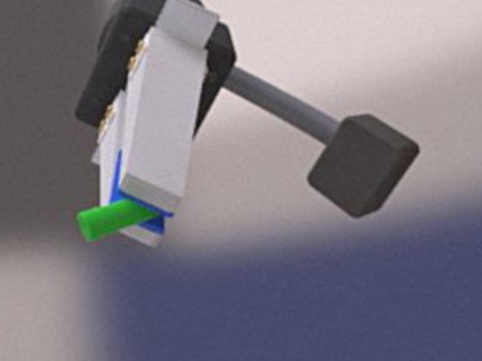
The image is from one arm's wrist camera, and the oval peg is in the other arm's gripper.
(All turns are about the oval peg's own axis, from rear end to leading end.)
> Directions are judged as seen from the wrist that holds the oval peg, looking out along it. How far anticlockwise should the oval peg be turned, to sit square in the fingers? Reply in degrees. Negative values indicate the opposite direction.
-29
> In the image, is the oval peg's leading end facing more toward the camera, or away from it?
toward
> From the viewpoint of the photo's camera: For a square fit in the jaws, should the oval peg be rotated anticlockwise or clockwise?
anticlockwise
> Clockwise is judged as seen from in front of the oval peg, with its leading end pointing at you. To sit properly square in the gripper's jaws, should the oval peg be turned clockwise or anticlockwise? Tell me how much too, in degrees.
anticlockwise, 29°
